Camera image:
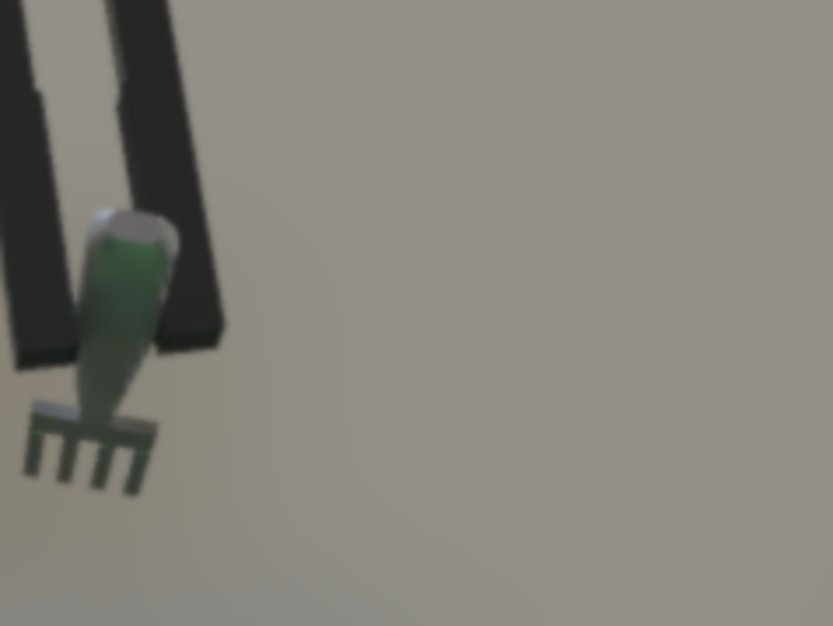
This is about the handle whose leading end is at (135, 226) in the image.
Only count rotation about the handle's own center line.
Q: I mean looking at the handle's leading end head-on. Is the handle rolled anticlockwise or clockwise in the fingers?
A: Clockwise
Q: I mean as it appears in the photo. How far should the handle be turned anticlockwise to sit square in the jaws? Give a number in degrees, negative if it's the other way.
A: 18
